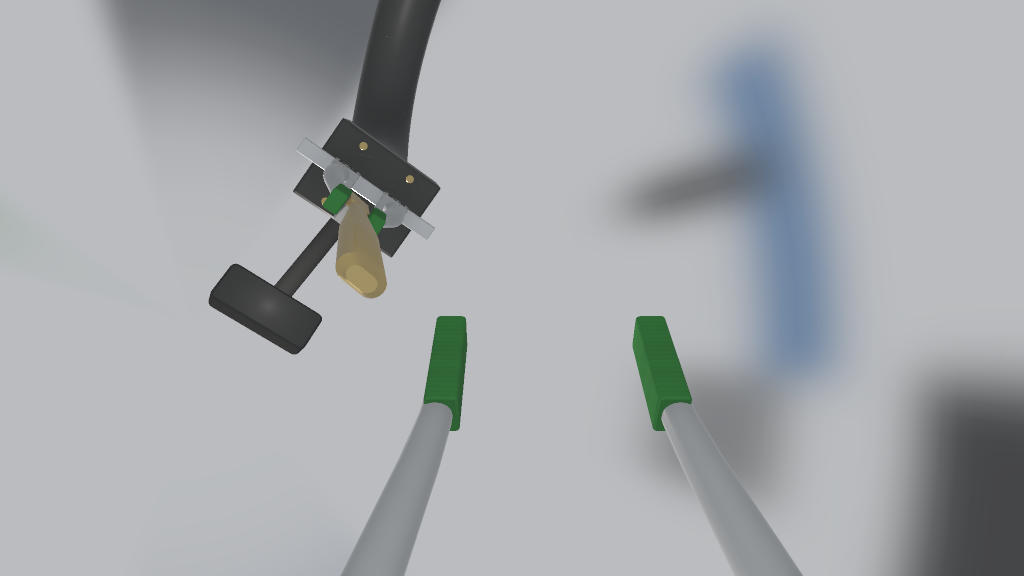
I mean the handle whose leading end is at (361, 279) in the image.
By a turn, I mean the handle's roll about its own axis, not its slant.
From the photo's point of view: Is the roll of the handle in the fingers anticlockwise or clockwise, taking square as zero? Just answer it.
clockwise

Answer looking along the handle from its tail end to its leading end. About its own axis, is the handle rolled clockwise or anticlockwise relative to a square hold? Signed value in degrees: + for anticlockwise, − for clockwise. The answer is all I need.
7.6

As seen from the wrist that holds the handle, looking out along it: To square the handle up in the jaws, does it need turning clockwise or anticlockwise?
clockwise
